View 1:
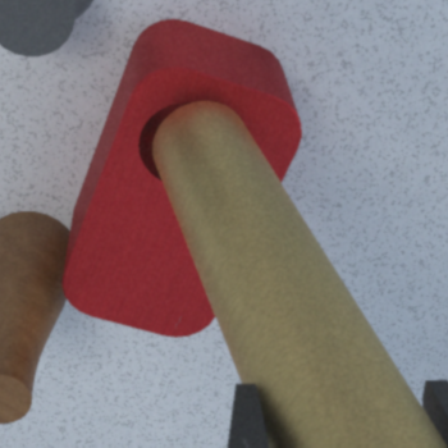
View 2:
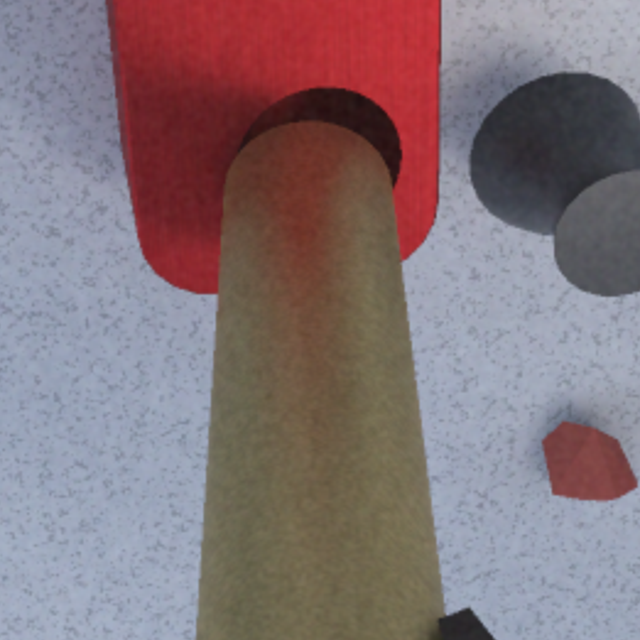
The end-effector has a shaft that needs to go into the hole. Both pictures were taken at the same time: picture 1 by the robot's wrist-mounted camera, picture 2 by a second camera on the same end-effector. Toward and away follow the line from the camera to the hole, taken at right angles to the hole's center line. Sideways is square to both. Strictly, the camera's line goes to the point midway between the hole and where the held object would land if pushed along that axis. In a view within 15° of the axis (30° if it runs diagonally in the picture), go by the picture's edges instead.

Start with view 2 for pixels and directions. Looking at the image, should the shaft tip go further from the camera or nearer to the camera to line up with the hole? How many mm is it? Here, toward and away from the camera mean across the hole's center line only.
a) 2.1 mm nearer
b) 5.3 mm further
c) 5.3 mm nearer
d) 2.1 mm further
a
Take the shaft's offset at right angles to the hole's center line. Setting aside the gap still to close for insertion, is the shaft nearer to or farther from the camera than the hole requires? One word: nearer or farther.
farther
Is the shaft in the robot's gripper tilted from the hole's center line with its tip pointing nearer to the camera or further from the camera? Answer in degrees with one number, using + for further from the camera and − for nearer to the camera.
-1
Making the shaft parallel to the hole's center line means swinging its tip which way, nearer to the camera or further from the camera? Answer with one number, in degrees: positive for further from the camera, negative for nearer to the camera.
1
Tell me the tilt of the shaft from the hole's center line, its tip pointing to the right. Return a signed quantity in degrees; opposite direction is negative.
11
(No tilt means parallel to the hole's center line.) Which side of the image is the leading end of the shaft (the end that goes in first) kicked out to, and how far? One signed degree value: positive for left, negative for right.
-11°
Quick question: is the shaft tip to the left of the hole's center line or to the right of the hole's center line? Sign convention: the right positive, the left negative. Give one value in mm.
-3.4
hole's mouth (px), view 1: (186,145)
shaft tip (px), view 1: (199,145)
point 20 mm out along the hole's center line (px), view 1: (189,184)
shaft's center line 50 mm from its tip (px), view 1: (254,252)
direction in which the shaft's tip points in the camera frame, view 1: [-0.20, -0.46, 0.87]
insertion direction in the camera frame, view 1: [-0.02, -0.48, 0.88]
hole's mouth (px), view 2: (318,164)
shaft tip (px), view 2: (307,194)
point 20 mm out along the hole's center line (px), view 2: (345,222)
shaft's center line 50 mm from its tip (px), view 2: (313,396)
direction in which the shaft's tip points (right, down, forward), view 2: [0.14, -0.55, 0.82]
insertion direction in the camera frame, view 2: [-0.02, -0.48, 0.88]
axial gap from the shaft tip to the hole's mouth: 3.5 mm
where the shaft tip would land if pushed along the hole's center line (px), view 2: (303,184)
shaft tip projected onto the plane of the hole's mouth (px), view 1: (199,138)
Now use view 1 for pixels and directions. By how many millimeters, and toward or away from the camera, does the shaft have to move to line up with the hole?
1.8 mm away from the camera.
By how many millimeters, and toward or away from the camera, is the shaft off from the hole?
1.8 mm toward the camera.
